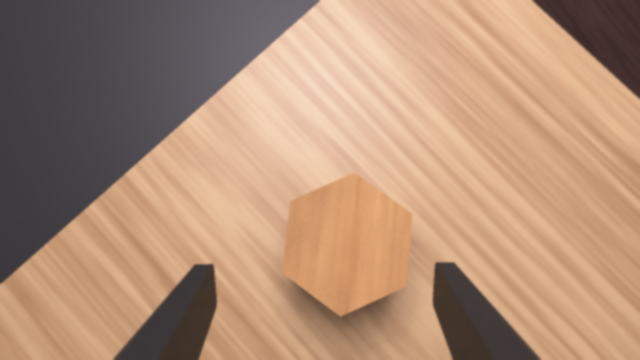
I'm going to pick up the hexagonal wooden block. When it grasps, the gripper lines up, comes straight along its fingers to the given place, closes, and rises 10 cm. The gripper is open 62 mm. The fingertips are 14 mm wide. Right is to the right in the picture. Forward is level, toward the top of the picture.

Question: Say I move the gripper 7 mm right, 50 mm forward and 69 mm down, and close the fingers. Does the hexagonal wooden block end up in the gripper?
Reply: No
